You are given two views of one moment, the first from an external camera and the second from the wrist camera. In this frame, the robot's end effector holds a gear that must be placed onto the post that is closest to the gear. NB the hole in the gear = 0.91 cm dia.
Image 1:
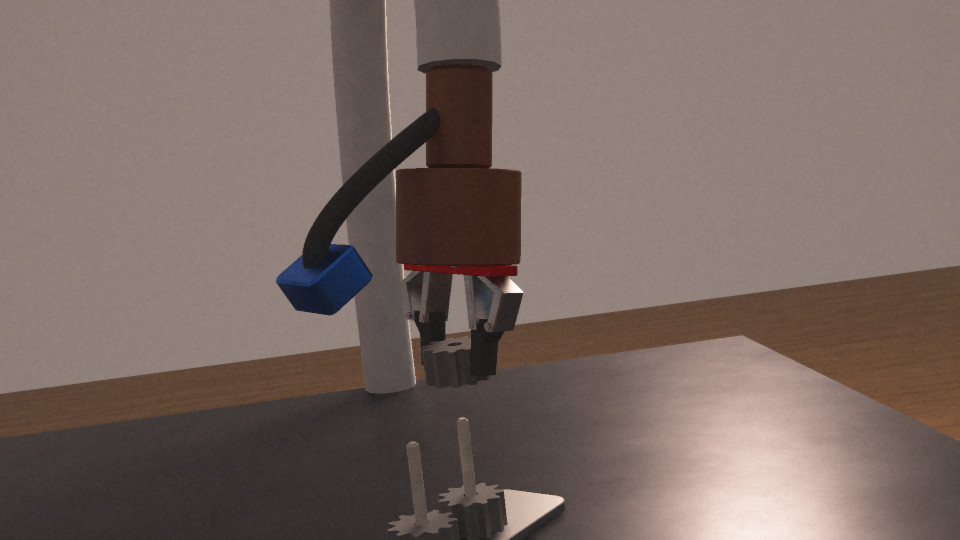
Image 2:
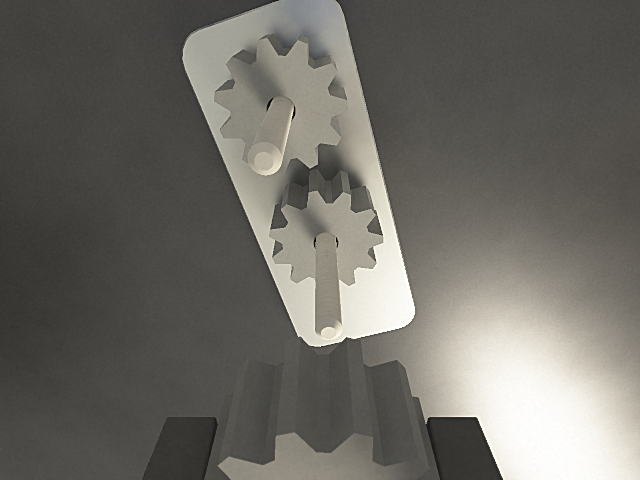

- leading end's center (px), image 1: (459, 378)
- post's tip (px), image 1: (462, 418)
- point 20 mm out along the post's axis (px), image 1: (458, 387)
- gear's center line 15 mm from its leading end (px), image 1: (456, 355)
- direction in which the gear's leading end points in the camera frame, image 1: [0.13, 0.98, 0.16]
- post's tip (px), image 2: (328, 333)
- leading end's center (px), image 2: (321, 411)
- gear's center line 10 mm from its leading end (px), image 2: (321, 452)
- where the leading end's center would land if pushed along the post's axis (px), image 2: (321, 332)
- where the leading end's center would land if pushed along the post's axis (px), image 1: (463, 419)
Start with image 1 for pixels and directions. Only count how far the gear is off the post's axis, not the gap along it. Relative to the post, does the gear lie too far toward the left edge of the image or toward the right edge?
It lies too far toward the right edge.
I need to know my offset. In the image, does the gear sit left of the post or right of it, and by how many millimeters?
Right of it, 1 mm
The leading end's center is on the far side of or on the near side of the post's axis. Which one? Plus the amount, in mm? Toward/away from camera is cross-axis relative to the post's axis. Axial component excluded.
2 mm to the near side
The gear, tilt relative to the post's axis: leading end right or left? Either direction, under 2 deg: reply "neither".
neither
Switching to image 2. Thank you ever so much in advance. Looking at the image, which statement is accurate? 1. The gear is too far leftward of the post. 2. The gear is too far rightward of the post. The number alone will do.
1
